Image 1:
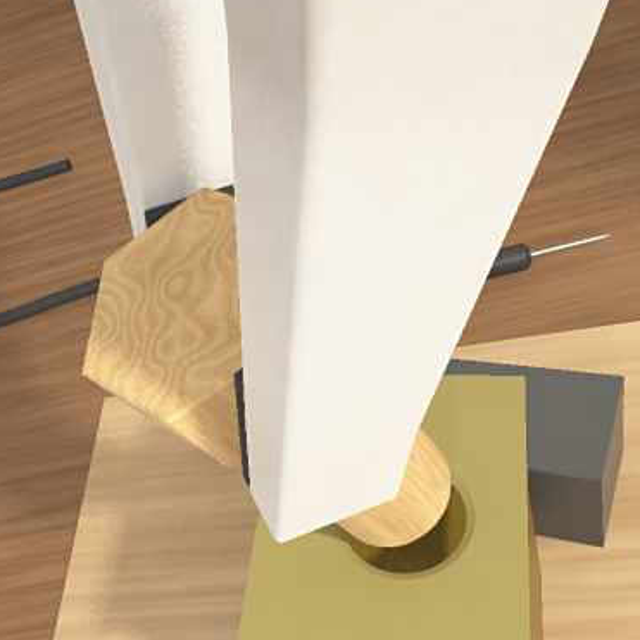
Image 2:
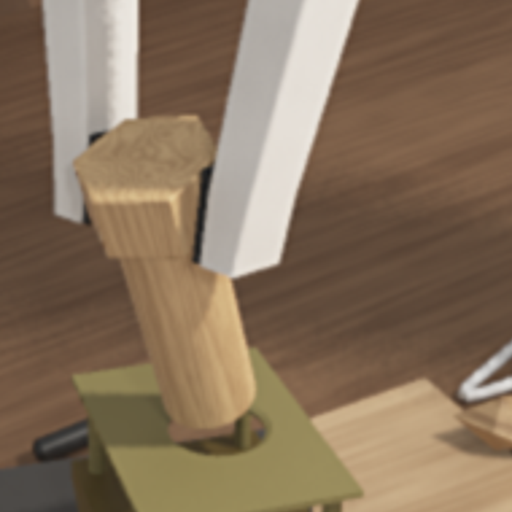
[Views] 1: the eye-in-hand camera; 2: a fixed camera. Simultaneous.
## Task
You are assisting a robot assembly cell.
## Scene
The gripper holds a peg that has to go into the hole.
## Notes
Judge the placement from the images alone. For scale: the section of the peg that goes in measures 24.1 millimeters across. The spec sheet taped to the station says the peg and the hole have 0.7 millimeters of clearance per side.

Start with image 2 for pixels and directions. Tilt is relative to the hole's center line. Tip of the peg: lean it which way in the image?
Left

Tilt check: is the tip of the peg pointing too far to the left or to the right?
right

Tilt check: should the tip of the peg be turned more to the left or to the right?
left

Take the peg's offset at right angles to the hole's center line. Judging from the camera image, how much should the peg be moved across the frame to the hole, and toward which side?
1.7 mm toward the right

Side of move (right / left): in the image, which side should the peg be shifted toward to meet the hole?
Right

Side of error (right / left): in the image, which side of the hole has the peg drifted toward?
Left

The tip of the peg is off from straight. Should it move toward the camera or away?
toward

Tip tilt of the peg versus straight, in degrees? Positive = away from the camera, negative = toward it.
+16°
